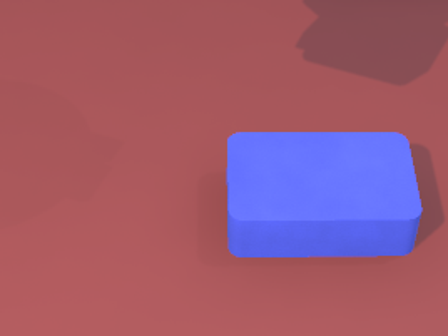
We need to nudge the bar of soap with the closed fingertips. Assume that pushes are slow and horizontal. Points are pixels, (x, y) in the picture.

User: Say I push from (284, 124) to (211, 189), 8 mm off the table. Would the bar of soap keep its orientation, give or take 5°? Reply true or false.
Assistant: false
